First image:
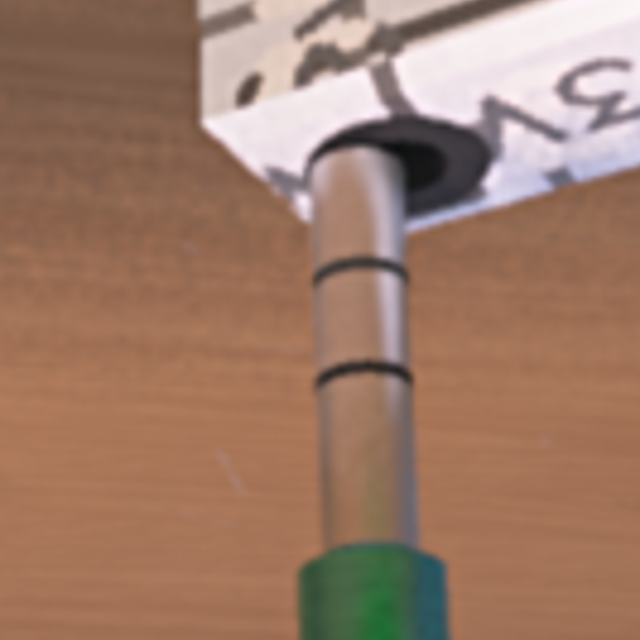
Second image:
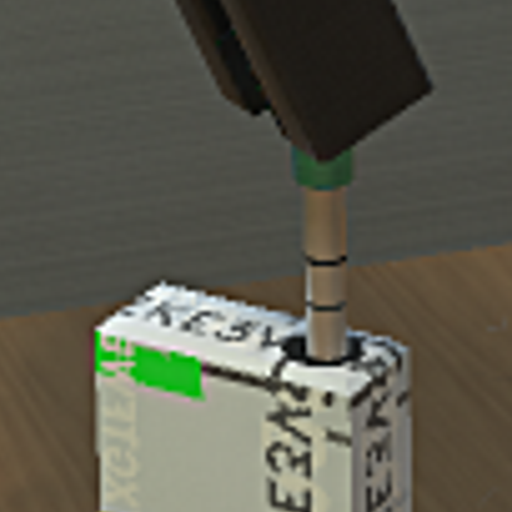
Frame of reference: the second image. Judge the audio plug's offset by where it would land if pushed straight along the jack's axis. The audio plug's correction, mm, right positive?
-0.7 mm
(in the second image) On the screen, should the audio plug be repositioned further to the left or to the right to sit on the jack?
It should be repositioned further to the left.
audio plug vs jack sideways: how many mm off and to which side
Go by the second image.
0.7 mm, right
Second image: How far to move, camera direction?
3.0 mm away from the camera.
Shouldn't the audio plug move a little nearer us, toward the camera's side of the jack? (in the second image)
No
